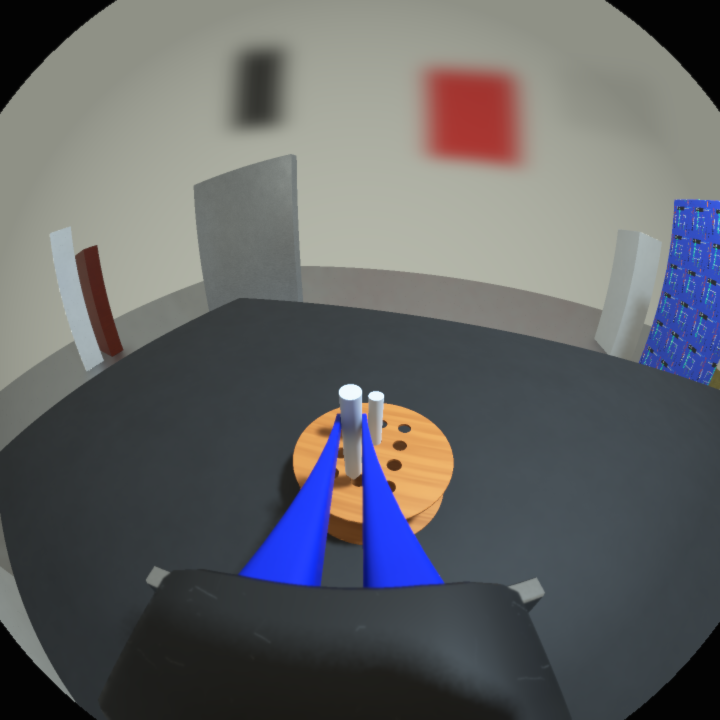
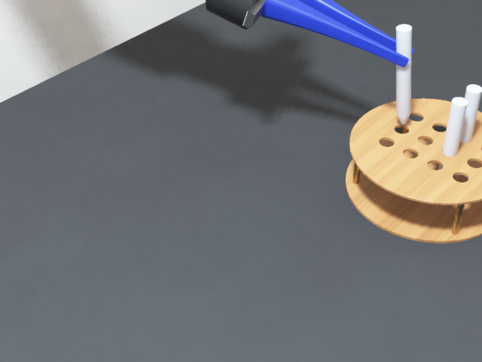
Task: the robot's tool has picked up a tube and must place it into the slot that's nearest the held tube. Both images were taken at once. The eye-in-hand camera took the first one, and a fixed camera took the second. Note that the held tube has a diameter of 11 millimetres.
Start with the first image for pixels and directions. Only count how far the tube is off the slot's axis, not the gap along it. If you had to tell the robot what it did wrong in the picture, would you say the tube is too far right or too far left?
I'd say it's too far left.
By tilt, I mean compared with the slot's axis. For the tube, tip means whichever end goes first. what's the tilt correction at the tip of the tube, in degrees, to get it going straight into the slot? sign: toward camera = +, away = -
+6.8°
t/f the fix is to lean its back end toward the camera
false
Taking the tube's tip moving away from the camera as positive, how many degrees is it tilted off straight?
6.8°
